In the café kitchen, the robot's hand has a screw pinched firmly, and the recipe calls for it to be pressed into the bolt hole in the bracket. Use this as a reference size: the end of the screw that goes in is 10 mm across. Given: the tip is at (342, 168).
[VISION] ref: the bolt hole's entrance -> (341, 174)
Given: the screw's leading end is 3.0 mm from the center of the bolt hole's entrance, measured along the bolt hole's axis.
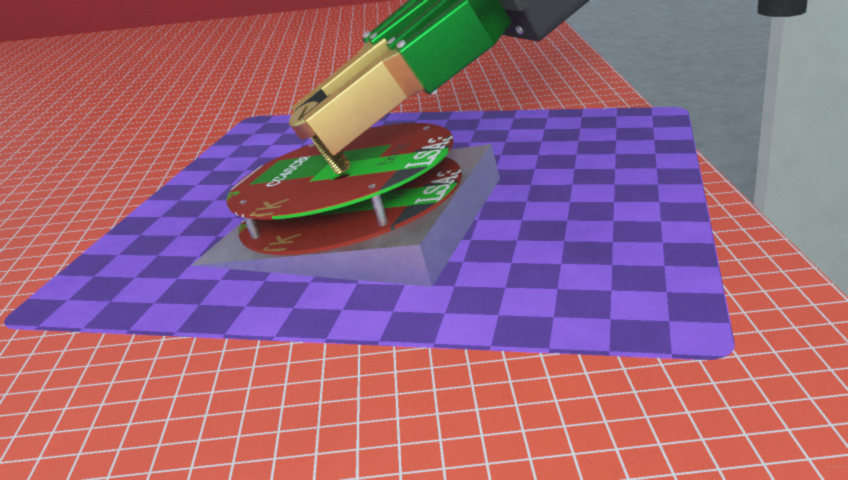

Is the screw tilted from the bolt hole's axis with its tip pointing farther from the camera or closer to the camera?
Farther

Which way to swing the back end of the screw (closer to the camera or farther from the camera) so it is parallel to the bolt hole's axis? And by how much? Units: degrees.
11° farther

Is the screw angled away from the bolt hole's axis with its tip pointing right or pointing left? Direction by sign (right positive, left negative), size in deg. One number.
16

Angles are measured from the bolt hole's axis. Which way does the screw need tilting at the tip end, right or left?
Left

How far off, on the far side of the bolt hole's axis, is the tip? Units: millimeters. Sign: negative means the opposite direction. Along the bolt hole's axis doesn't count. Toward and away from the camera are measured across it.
0.3
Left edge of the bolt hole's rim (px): (331, 177)
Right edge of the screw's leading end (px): (350, 163)
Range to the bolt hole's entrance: 45.1 cm
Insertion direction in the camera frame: [0.25, 0.89, 0.39]
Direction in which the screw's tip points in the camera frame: [0.47, 0.68, 0.56]
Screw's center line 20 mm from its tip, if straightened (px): (332, 133)
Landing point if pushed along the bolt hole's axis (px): (344, 173)
